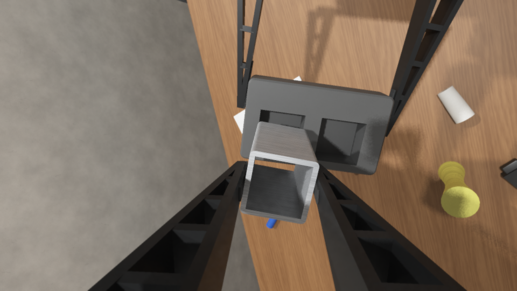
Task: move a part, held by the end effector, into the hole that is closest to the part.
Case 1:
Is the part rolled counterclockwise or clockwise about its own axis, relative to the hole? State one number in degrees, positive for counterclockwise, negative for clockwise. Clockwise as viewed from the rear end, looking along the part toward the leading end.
-3
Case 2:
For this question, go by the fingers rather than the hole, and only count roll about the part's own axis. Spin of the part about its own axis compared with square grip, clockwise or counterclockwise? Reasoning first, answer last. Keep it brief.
Across its leading end, its midline runs from x=254, y=144 to x=301, y=153
Square in the fingers, that would run from x=253, y=147 to x=302, y=149
So it's rolled about 9° clockwise
=> clockwise
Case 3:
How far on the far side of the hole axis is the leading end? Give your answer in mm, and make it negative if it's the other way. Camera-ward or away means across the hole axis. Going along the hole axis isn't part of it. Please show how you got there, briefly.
Leading end at x=277, y=148, hole at x=279, y=134
Gap along the axis ≈ 22.9 mm
Pushed straight in, it lands at x=277, y=137
Its miss has a component of 3.5 px away from the camera
Scale that way ≈ 1.4 px/mm
Offset = 3.5 / 1.4 = 2.5 mm
=> 2.5
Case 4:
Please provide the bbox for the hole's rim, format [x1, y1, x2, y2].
[255, 109, 305, 157]
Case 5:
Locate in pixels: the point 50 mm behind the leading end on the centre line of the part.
x=278, y=180
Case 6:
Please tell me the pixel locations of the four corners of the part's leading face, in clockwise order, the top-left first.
x=258, y=120, x=307, y=129, x=296, y=175, x=250, y=166
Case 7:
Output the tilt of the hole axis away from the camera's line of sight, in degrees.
16°
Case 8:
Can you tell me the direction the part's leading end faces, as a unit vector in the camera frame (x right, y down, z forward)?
[0.04, -0.28, 0.96]
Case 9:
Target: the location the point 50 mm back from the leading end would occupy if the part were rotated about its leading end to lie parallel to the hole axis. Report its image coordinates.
x=279, y=183
